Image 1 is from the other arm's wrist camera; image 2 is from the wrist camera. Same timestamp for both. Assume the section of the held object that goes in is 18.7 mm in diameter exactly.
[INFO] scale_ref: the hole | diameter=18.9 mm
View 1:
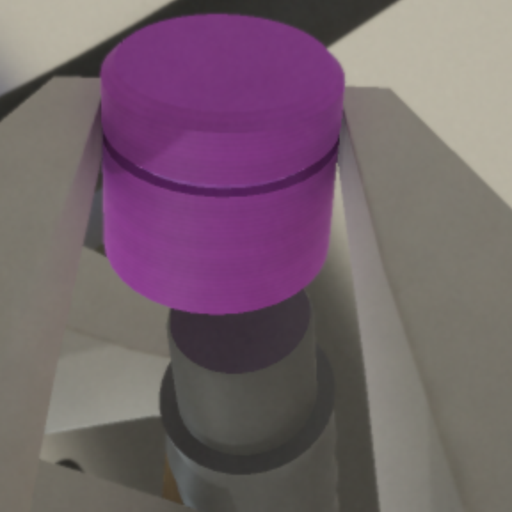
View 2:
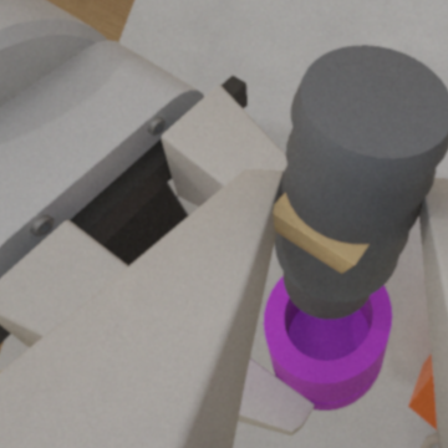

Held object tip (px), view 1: (239, 312)
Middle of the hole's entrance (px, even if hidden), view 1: (217, 231)
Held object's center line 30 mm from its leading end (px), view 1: (254, 464)
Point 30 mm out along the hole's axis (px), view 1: (210, 411)
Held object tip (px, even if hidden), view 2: (329, 276)
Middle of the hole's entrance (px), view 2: (328, 314)
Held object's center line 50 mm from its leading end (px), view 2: (374, 112)
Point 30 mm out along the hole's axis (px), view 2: (328, 250)
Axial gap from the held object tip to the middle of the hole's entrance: 11 mm
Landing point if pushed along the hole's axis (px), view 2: (329, 296)
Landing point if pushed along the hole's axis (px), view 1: (243, 243)
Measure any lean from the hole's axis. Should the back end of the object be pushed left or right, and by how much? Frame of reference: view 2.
Left, 7.4°
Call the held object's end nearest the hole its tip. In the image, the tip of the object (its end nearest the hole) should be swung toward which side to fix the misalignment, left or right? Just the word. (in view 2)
right
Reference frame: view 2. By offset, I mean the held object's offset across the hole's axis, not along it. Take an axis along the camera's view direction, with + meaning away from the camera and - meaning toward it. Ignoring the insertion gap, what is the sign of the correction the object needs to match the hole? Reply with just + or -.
-
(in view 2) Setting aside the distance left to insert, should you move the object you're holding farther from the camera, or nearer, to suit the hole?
Nearer
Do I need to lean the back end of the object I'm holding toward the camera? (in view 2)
Yes.
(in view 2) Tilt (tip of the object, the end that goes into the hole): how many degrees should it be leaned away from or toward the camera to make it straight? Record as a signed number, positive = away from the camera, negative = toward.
2.7°
